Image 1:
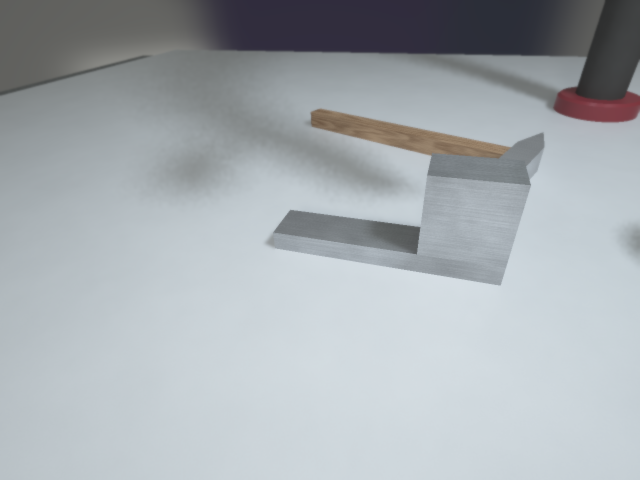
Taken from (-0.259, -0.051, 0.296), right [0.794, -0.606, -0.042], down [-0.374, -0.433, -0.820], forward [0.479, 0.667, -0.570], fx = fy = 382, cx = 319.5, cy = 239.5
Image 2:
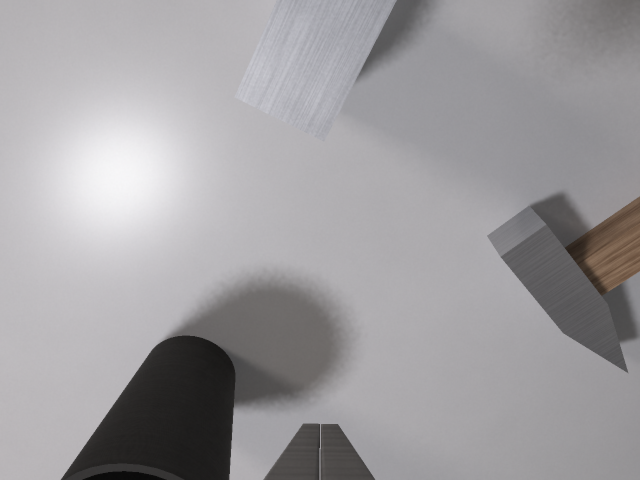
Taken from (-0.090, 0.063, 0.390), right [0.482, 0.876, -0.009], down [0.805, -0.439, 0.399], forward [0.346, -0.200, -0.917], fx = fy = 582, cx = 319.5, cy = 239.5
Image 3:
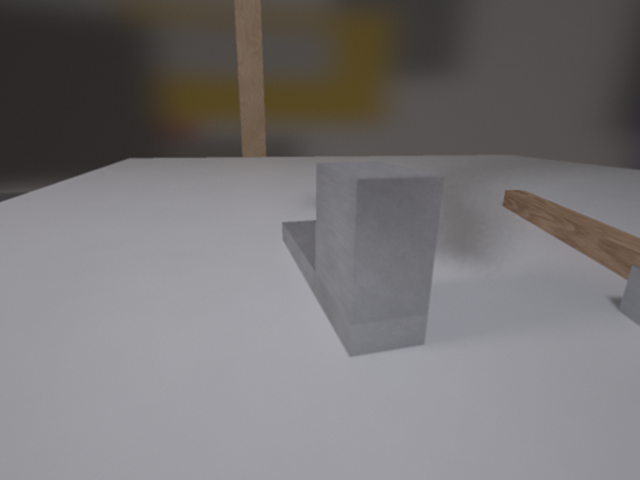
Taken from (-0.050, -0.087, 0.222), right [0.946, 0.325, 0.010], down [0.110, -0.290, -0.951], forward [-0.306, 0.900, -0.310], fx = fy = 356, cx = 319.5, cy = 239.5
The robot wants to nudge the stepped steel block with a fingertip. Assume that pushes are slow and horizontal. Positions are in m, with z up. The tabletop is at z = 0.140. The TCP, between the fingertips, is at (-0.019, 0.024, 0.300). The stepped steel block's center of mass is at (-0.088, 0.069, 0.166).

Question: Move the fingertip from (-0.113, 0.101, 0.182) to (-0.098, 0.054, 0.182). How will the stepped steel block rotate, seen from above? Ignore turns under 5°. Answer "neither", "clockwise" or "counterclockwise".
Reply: counterclockwise
